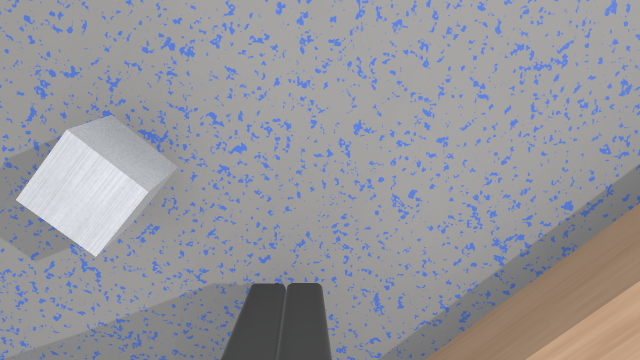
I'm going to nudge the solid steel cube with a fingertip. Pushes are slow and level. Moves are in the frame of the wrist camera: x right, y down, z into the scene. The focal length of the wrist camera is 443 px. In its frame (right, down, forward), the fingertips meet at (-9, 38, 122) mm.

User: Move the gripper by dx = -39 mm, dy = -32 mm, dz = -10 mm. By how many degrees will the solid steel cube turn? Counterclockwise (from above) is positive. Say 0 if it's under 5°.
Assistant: 0

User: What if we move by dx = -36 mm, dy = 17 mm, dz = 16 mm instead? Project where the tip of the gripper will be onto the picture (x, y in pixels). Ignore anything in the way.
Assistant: (175, 356)

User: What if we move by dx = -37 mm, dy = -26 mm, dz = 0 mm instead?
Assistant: (152, 224)
